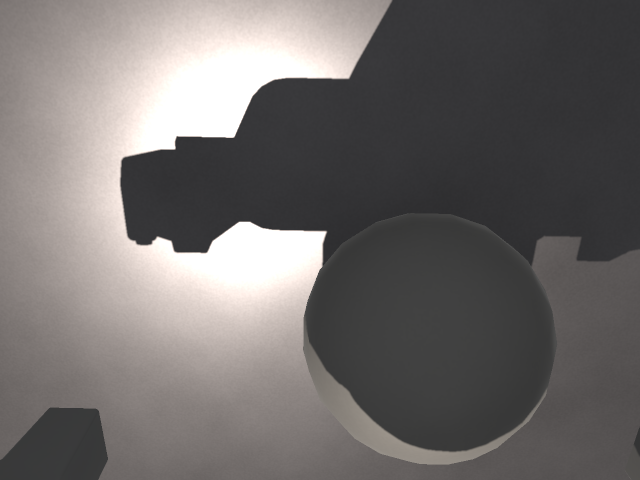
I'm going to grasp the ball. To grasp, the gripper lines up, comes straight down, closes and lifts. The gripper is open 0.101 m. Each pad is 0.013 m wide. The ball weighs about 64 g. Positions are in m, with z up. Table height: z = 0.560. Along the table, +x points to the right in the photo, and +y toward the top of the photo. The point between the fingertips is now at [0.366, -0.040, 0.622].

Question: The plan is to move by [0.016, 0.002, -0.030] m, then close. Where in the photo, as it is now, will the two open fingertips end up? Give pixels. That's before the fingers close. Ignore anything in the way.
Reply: [217, 336] and [636, 345]

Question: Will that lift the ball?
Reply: Yes
